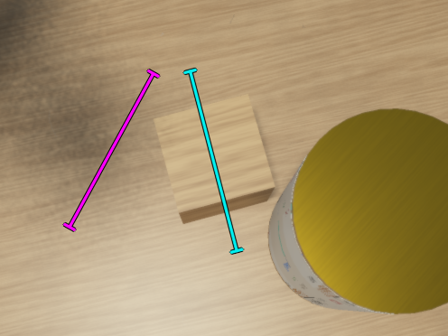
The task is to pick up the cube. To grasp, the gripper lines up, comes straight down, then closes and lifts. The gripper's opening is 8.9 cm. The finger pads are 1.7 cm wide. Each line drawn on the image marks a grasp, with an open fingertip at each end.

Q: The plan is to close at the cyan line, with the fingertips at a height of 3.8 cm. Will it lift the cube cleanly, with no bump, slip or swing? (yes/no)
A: yes
